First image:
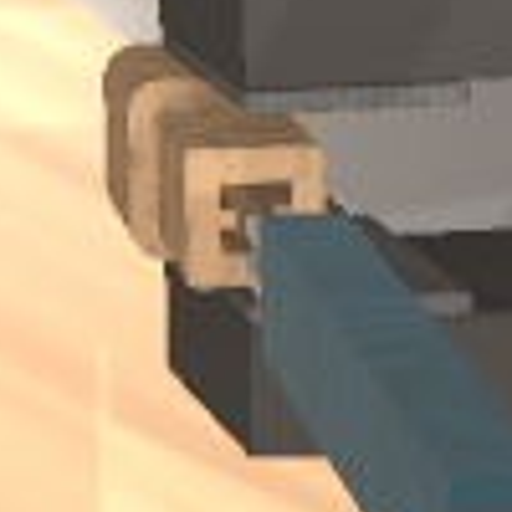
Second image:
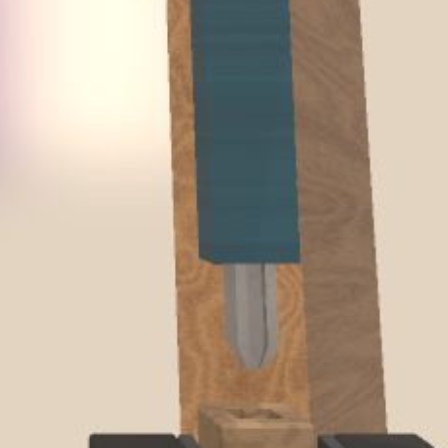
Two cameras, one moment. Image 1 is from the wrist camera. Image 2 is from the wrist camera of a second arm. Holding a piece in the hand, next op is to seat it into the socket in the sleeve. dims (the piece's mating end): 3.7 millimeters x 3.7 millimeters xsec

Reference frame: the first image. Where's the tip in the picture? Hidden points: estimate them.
[270, 235]
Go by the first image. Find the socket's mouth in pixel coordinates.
[256, 219]
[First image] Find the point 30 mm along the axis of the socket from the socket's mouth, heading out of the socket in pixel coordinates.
[371, 374]
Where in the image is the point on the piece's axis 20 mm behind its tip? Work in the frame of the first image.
[344, 340]
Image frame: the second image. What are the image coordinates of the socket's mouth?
[254, 412]
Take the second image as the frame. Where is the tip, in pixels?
[253, 367]
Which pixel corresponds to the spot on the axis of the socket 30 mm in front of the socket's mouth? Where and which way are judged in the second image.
[242, 80]
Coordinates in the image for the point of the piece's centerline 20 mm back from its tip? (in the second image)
[244, 145]
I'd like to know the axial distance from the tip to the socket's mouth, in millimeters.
4
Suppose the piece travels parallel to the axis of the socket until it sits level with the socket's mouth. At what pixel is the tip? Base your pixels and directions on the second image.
[254, 412]
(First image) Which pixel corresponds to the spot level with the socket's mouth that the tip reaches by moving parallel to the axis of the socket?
[256, 218]
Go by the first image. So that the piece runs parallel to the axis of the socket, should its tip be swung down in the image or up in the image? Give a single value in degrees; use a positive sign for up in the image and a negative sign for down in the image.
-0.3
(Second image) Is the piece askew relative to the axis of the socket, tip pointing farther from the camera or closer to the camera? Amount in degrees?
0.0 degrees
